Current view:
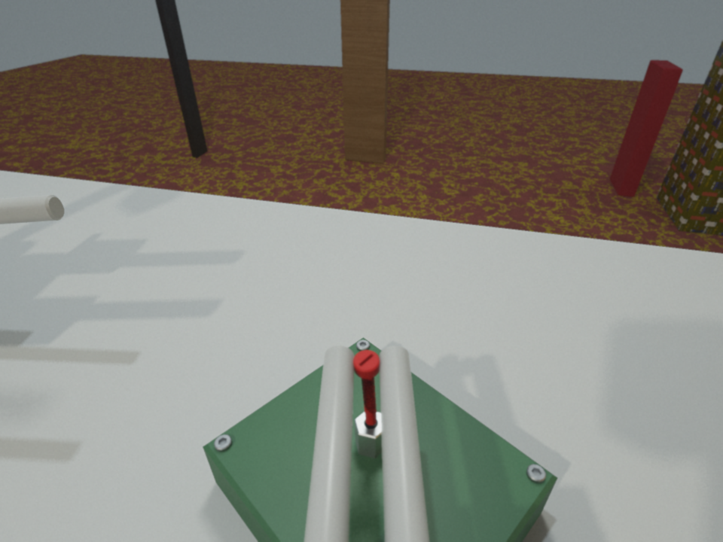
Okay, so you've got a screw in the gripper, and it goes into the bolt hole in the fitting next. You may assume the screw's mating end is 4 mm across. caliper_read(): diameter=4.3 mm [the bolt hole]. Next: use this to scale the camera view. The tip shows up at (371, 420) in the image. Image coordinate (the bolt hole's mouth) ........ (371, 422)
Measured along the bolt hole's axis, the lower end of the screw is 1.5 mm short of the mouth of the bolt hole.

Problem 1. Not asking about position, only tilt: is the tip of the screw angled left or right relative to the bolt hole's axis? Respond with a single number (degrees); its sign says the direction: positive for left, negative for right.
-3

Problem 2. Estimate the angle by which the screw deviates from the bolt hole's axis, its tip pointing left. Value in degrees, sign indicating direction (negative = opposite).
-3

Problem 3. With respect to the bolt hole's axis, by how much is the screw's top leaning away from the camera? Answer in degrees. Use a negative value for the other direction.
-7

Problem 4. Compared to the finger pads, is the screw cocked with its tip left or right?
right

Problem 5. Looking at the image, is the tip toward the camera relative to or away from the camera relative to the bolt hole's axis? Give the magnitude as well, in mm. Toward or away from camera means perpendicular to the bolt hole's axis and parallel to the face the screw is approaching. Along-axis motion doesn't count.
0.0 mm
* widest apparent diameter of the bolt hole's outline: 13 px
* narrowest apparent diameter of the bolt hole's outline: 11 px
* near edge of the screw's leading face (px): (371, 425)
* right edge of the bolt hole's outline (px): (377, 423)
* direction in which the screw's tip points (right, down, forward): [0.05, 0.75, 0.66]
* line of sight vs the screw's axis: 29°
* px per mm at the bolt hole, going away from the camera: 2.6
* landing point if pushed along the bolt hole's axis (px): (371, 422)
